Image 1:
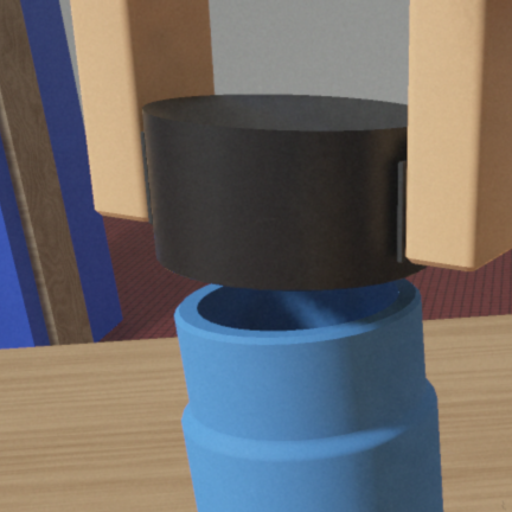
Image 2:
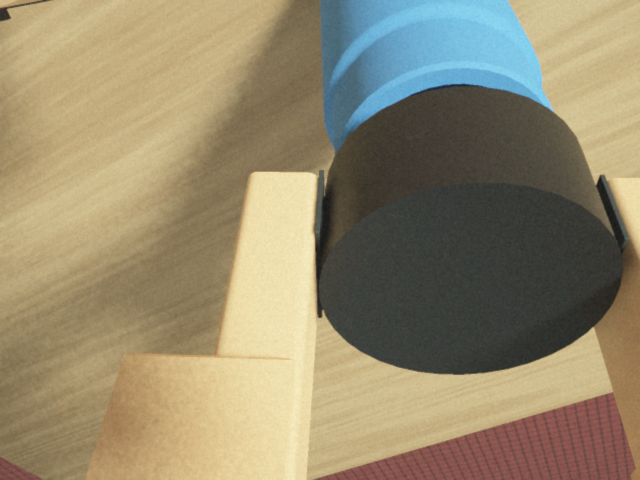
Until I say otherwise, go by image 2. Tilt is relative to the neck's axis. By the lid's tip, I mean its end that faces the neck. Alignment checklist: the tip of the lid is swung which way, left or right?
right
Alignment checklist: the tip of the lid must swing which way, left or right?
left
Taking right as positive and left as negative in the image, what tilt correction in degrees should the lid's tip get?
-4°
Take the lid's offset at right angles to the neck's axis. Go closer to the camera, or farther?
Closer.
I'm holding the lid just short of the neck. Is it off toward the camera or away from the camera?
It's off away from the camera.
